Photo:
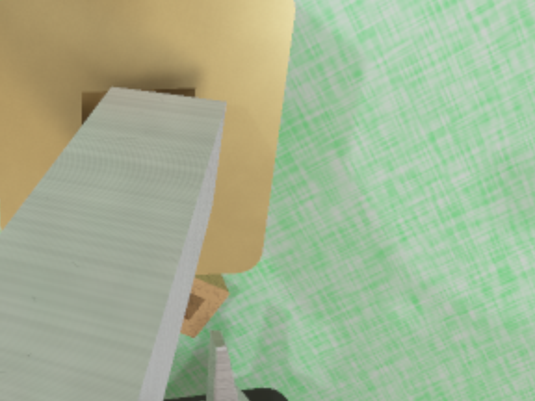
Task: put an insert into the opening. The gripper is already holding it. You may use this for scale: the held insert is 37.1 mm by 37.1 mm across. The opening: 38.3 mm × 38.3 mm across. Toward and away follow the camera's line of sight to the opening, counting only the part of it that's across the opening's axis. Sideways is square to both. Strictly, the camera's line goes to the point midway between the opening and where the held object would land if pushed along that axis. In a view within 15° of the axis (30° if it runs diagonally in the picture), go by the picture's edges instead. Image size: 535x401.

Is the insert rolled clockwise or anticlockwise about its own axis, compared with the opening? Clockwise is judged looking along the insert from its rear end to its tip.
Clockwise
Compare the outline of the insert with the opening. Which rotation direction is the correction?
Counterclockwise
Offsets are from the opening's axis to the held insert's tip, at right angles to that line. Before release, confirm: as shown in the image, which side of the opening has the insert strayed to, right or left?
Right
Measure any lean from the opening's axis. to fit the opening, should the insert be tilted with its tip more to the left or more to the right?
left
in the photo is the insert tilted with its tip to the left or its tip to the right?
right
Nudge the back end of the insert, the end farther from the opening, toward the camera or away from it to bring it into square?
Away from it
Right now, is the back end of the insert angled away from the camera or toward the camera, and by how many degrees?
Toward the camera, 10 degrees
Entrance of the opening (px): (136, 140)
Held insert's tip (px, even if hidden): (162, 144)
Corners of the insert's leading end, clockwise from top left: (114, 88), (224, 102), (211, 200), (108, 182)
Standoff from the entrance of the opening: 9 mm
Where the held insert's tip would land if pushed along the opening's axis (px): (158, 133)
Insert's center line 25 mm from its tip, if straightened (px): (178, 181)
